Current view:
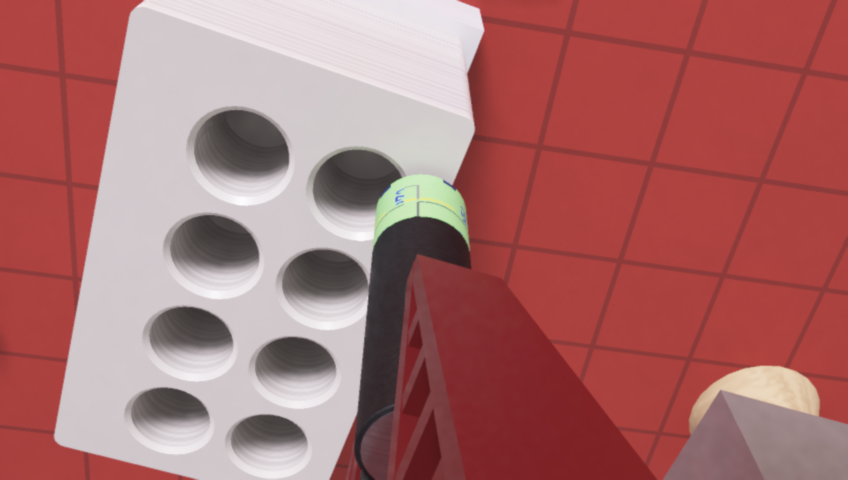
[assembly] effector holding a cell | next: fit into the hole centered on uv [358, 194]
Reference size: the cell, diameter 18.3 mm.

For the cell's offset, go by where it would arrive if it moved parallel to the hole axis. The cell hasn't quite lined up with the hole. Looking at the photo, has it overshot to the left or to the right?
It has overshot to the right.
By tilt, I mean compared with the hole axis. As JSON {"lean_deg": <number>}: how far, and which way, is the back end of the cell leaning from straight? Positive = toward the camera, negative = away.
{"lean_deg": -2}
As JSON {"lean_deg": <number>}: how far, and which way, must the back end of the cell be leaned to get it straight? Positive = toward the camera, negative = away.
{"lean_deg": 2}
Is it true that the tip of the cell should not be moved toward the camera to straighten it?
Yes
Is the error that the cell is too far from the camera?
Yes
